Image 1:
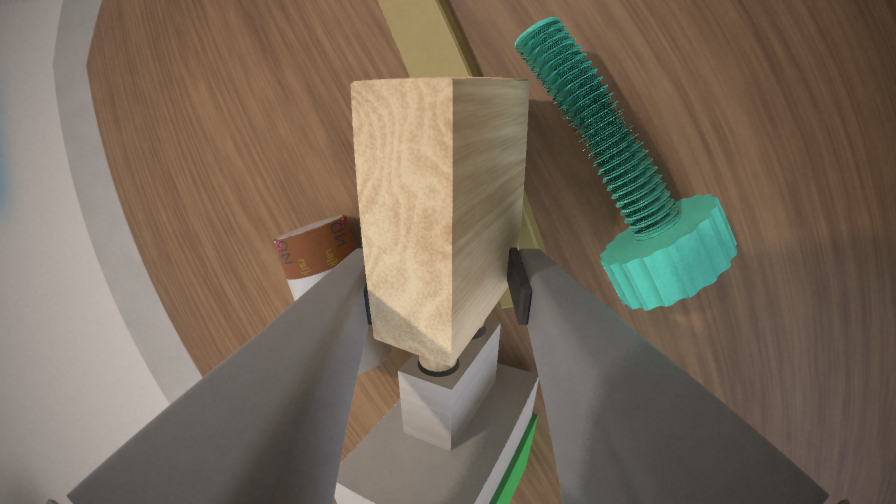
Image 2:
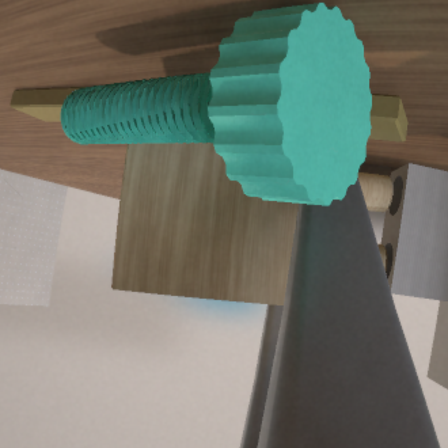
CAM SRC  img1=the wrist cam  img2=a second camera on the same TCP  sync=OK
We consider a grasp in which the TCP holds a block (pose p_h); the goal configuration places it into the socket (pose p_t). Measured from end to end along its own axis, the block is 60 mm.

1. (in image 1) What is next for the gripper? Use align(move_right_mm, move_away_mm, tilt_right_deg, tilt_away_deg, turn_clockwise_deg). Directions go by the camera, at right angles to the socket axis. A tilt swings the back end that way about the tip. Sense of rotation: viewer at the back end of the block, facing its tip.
align(0.1, 0.1, 0, 4, 0)

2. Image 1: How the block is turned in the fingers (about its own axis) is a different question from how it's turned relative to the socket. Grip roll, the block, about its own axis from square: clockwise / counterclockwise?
Clockwise

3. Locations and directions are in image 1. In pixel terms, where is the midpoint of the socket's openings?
(454, 345)

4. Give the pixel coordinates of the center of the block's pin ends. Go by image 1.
(453, 340)

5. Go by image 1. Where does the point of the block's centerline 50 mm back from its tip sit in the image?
(455, 127)

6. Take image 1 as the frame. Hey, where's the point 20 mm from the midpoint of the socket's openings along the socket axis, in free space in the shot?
(455, 271)

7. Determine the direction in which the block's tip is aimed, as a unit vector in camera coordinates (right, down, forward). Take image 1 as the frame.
[0.00, 0.90, 0.45]

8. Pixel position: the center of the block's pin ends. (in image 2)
(385, 228)

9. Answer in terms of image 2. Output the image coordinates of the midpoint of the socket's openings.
(391, 229)

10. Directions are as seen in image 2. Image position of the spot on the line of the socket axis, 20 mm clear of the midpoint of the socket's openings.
(308, 214)

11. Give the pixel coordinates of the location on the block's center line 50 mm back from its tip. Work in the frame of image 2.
(168, 205)

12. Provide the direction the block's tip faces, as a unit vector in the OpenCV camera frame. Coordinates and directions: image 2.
[0.98, 0.10, 0.17]

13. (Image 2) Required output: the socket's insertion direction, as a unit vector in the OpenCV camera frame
[0.98, 0.16, 0.14]

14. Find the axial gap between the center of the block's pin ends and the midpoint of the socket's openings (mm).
1 mm

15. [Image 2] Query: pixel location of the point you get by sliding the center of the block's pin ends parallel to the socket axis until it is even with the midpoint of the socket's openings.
(391, 229)

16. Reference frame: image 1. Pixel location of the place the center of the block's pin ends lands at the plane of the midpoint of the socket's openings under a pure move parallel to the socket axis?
(453, 345)
